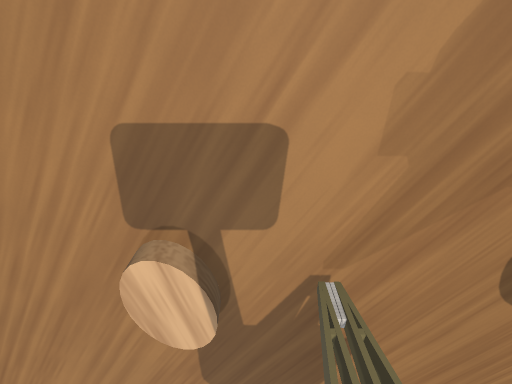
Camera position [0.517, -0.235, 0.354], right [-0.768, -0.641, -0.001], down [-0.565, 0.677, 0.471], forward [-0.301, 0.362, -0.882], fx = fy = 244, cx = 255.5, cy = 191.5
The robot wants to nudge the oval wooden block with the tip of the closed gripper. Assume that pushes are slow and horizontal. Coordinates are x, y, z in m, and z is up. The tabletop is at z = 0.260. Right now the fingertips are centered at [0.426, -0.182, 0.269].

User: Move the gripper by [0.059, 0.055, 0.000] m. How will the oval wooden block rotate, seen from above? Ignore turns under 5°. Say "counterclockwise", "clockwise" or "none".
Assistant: counterclockwise
